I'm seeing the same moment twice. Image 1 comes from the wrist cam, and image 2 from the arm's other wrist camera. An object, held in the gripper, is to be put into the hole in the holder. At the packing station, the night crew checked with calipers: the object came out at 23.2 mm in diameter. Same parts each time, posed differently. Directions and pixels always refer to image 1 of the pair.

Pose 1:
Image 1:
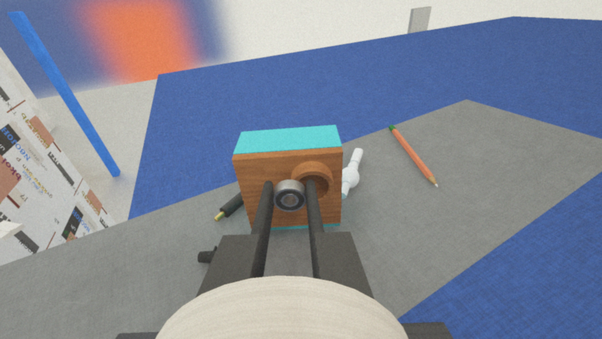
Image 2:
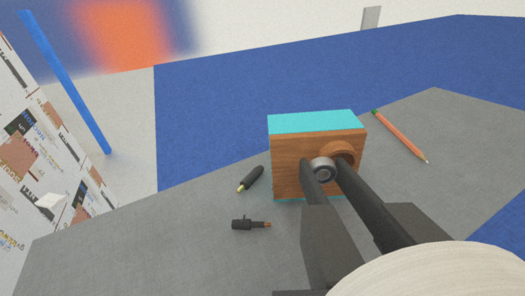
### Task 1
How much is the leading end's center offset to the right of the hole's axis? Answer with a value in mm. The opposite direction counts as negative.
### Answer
-16.2

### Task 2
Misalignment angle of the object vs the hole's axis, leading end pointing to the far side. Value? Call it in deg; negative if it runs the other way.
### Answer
-3

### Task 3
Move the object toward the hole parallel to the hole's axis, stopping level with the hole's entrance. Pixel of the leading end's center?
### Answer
x=289, y=190

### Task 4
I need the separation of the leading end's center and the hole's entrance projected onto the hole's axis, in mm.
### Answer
1.1

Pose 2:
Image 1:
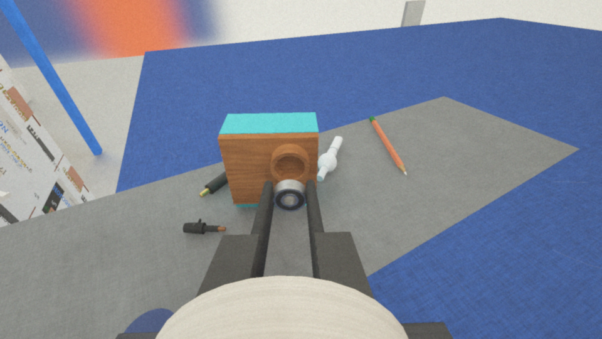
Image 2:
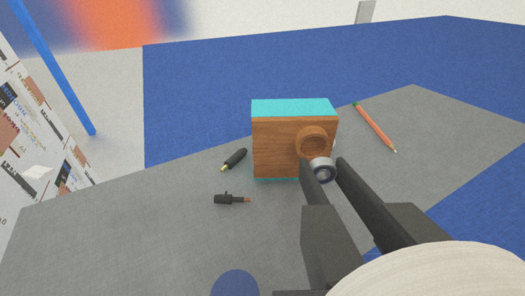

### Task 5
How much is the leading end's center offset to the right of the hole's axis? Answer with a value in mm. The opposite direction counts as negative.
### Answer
0.0

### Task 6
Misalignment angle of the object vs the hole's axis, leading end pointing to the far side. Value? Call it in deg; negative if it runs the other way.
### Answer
0

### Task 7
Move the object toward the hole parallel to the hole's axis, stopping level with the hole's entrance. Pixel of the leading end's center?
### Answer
x=290, y=168

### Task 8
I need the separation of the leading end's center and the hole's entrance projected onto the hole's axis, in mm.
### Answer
26.6

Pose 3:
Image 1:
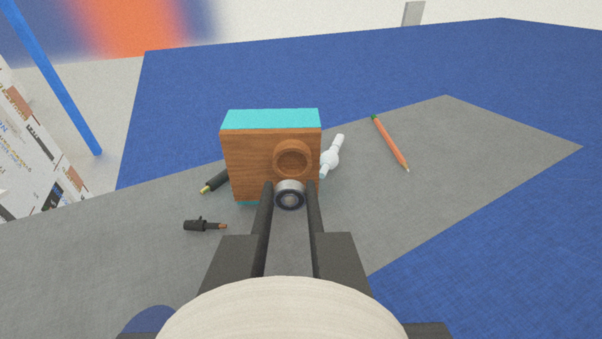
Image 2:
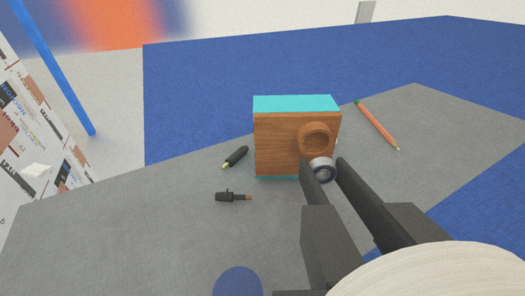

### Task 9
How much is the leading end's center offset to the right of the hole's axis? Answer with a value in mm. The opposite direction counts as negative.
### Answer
-1.7

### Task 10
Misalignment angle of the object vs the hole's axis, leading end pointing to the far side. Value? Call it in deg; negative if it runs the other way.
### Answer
0

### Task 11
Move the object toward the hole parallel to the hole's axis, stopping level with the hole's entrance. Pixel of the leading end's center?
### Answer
x=290, y=169

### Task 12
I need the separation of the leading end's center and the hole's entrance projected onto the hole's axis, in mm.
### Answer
26.1

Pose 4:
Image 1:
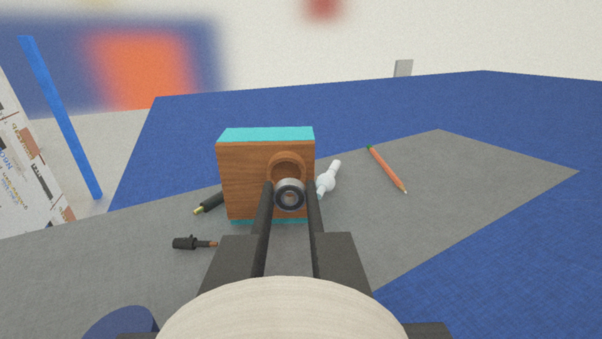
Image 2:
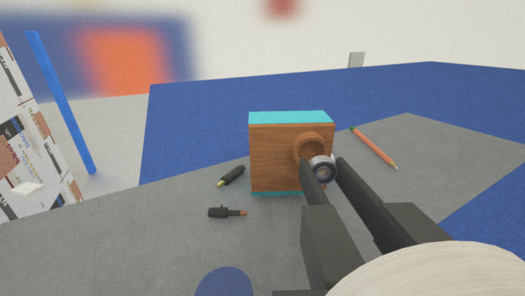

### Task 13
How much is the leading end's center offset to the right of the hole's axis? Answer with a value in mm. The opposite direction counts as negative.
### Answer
3.1

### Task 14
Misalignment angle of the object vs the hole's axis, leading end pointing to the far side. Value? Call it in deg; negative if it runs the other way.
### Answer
0

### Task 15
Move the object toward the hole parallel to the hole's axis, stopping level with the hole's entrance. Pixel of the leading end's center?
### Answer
x=290, y=178

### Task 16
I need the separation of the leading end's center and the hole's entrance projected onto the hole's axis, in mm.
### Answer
20.3

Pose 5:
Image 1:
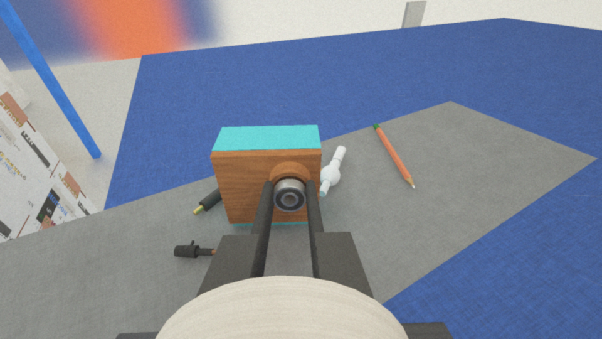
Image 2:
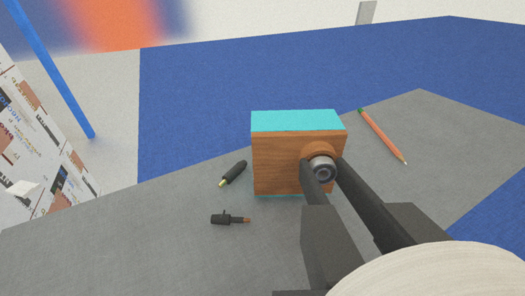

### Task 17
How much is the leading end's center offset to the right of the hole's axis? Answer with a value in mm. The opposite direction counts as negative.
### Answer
-0.1

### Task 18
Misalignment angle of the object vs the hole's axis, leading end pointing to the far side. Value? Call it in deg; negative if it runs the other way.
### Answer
4

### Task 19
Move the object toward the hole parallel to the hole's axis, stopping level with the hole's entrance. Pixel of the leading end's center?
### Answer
x=289, y=189

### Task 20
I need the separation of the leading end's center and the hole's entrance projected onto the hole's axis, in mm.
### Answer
3.0

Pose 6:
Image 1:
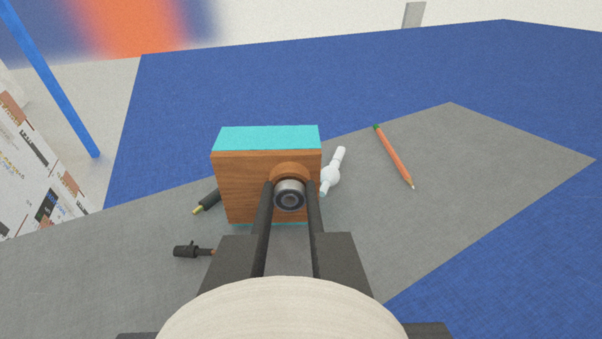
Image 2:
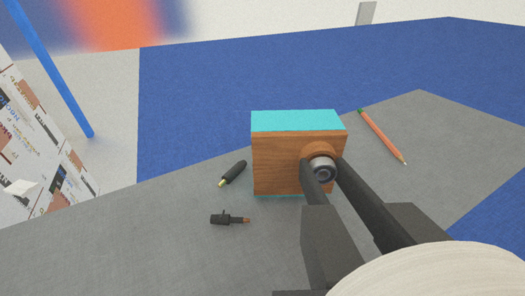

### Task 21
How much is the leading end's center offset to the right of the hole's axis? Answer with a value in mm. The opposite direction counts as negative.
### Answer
0.0

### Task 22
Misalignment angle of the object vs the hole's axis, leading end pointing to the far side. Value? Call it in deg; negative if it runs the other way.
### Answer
0

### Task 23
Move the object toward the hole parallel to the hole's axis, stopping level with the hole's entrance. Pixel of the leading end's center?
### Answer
x=289, y=189

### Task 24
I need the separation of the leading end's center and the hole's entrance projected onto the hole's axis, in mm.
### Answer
2.6
